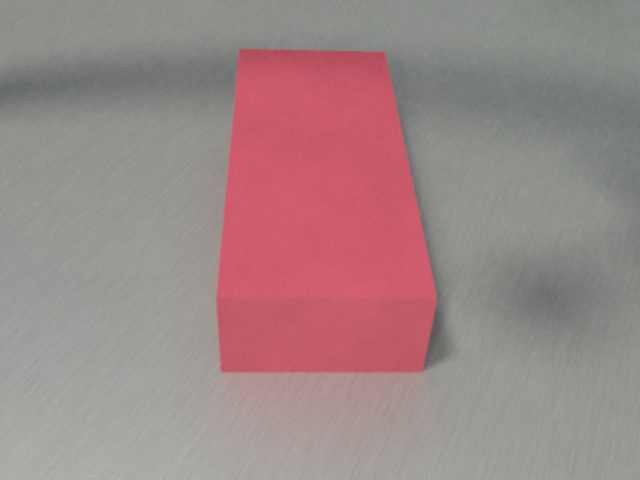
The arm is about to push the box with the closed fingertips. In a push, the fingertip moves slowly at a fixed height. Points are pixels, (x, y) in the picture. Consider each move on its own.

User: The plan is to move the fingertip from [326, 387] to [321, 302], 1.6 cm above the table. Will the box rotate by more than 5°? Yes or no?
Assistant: No

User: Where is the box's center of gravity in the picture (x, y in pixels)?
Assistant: [316, 185]

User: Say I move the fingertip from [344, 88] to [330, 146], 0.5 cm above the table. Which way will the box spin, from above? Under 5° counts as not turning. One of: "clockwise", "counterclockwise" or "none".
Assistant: none

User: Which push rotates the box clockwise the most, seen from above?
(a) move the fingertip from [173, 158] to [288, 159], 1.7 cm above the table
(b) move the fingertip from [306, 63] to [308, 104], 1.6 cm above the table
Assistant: (a)

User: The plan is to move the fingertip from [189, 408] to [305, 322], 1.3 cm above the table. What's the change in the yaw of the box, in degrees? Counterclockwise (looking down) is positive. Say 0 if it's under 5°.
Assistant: 10

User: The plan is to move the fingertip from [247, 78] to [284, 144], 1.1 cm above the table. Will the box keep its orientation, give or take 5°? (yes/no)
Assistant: yes

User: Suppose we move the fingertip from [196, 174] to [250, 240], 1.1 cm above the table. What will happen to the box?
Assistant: It slides, and turns counterclockwise by about 15° (seen from above).

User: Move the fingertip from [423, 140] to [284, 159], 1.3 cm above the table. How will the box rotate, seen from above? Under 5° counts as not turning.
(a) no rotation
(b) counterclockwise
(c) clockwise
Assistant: b
